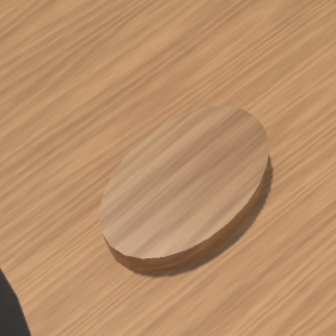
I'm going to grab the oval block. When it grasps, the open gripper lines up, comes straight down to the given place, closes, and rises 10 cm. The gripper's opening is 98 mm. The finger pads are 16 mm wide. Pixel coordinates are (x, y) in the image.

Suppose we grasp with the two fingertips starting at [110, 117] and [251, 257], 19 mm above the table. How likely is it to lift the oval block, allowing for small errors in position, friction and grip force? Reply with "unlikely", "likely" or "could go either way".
could go either way
